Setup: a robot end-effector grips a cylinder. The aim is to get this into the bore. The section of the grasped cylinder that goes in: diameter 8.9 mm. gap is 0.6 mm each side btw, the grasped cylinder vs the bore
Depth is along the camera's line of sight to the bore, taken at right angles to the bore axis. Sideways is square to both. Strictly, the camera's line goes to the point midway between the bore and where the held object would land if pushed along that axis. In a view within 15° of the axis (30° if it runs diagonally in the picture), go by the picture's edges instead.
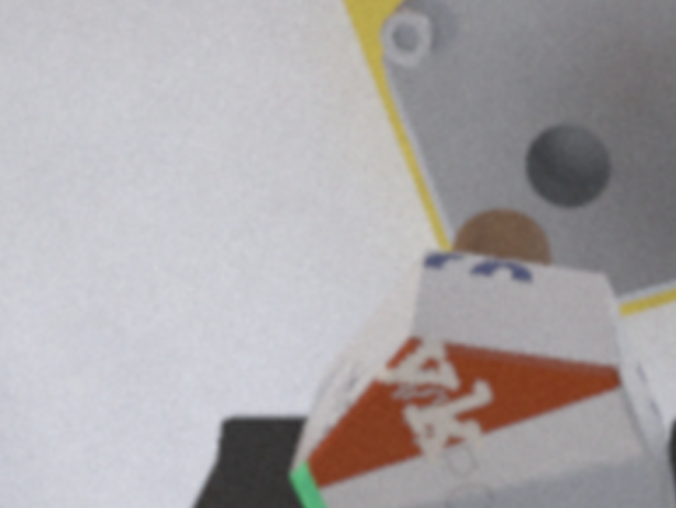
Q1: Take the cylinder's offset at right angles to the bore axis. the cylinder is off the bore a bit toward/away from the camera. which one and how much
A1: toward, 2.4 mm
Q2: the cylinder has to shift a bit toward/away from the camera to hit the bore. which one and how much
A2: away, 2.4 mm
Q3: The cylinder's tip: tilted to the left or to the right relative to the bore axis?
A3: Left
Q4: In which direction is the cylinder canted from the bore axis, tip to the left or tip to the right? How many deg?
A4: 10° left
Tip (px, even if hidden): (501, 252)
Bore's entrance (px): (567, 166)
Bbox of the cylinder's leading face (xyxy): [461, 214, 541, 289]
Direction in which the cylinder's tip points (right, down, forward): [-0.04, -0.33, 0.94]
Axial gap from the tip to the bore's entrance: 38.7 mm
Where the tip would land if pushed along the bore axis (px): (569, 143)
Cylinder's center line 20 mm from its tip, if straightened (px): (448, 336)
